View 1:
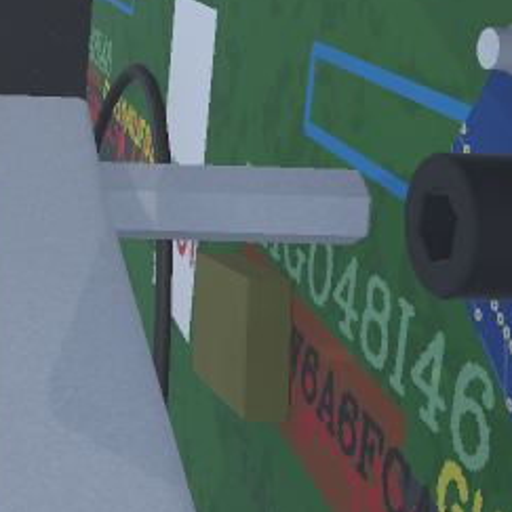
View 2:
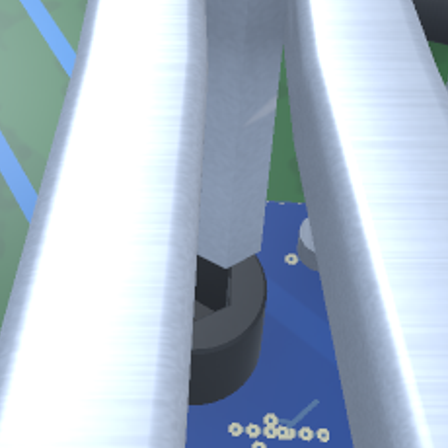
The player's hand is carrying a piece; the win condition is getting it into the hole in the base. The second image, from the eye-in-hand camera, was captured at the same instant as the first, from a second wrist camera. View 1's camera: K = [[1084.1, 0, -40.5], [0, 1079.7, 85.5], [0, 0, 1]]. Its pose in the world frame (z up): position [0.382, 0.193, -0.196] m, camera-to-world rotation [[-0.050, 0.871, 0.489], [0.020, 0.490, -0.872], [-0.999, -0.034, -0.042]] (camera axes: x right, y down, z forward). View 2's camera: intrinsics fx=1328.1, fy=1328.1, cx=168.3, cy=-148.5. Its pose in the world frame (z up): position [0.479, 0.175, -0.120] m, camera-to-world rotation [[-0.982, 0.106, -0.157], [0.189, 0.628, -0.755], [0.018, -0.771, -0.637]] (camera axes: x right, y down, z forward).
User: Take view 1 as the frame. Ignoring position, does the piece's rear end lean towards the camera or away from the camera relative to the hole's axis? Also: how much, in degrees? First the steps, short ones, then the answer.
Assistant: If it were straight, the piece would be seen about 67° from end-on
It's seen about 67° from end-on
Its rear end leans 67 - 67 = 0°
=> 0°

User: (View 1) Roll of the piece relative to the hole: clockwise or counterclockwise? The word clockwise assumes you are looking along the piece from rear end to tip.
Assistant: counterclockwise

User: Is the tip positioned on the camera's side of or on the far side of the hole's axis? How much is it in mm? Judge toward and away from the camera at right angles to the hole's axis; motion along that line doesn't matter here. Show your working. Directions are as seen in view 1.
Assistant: View 1: tip at (358, 207), hole at (435, 225)
View 2: tip at (224, 236), hole at (193, 283)
Let g be the gap along the axis, d the offset away from view 1's camera, and s the offset downward in view 1
s ≈ -1.8 mm
In view 1 it looks 8.2 mm out along the axis: 0.9 g + 0.44 d = 8.2
In view 2 it looks 3.2 mm across the axis (right is positive): -0.77 d - 0.64 s = 3.2
Solving: g = 10.4 mm, d = -2.7 mm
=> 2.7 mm to the camera's side

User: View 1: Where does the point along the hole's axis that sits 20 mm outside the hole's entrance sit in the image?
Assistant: (270, 220)

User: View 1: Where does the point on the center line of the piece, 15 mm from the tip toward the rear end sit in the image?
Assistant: (231, 203)

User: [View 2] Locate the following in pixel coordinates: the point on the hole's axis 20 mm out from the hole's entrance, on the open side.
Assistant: (198, 179)

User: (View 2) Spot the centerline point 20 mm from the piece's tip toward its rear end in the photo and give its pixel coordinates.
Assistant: (233, 122)

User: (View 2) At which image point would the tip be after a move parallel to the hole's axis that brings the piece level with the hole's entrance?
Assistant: (220, 288)

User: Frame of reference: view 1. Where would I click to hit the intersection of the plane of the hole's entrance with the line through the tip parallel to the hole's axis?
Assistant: (446, 210)

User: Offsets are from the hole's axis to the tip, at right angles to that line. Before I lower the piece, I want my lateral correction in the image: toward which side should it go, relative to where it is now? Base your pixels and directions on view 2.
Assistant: The left.
